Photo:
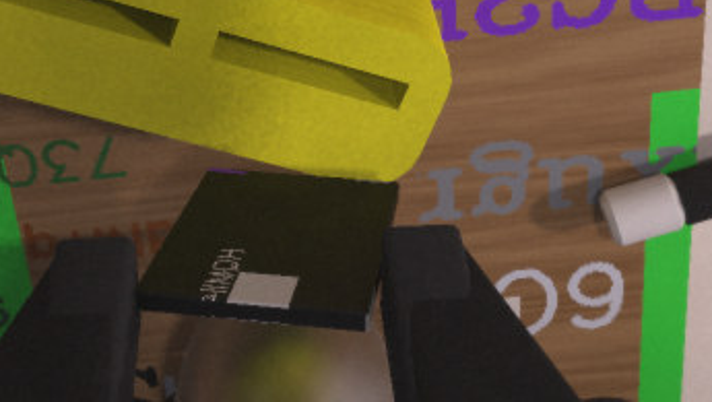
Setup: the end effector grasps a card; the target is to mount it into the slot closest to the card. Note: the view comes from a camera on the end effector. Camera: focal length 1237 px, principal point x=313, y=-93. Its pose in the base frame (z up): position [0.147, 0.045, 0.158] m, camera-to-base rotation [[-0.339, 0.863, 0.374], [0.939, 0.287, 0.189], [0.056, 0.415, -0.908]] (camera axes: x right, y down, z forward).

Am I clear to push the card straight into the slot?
Not yet. Swing the card's tail end 11.4 degrees right and 14.4 degrees farther from the camera, pivoting on its leading end. Twist it 20.0 degrees clockwise, as seen from its tail end. Move the card 2 mm right and 9 mm closer to the camera. Then guide it straight in.
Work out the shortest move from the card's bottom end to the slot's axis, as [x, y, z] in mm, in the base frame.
[-9.3, -1.7, 0.0]
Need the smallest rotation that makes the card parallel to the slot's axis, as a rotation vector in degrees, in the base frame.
[-16, 8, 0]
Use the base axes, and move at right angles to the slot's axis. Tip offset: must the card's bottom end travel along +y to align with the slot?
no
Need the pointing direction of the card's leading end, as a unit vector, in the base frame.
[0.14, 0.28, -0.95]
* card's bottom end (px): x=303, y=181
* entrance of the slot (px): x=310, y=71
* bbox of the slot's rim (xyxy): [209, 30, 409, 110]
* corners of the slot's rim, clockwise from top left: x=219, y=30, x=409, y=84, x=398, y=110, x=209, y=58
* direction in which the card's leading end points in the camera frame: [0.16, -0.19, 0.97]
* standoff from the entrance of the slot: 11 mm
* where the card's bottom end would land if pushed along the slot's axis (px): x=299, y=131
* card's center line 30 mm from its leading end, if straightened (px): x=317, y=361
